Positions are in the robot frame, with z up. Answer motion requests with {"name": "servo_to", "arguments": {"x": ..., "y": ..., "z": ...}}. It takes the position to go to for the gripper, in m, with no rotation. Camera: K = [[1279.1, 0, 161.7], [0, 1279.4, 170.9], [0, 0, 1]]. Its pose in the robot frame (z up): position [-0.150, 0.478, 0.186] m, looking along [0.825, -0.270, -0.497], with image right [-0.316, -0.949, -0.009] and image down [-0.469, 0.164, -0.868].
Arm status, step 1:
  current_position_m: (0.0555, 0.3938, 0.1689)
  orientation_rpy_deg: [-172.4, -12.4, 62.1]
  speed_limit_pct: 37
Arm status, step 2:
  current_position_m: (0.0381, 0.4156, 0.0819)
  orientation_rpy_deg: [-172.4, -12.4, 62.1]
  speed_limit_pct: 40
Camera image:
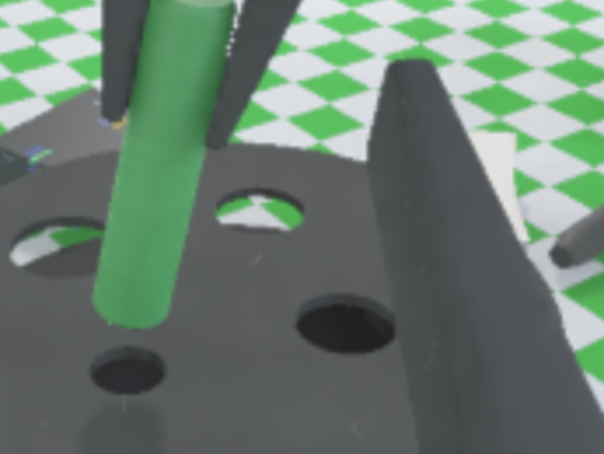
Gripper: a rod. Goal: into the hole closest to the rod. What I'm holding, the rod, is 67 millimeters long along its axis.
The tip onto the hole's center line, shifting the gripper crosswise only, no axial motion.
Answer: {"name": "servo_to", "arguments": {"x": 0.0356, "y": 0.4169, "z": 0.0819}}
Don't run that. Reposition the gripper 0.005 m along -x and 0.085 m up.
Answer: {"name": "servo_to", "arguments": {"x": 0.0331, "y": 0.4156, "z": 0.1669}}
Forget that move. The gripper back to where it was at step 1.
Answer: {"name": "servo_to", "arguments": {"x": 0.0555, "y": 0.3938, "z": 0.1689}}
